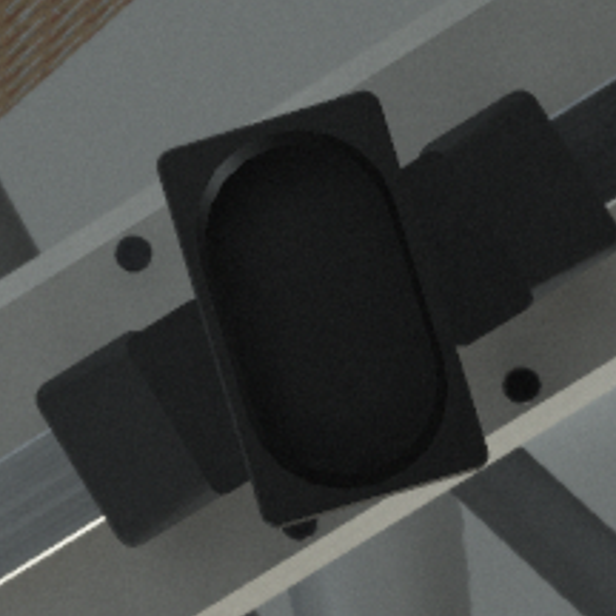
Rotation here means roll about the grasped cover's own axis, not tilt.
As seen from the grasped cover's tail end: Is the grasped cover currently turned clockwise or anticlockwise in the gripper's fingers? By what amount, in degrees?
Anticlockwise, 15°
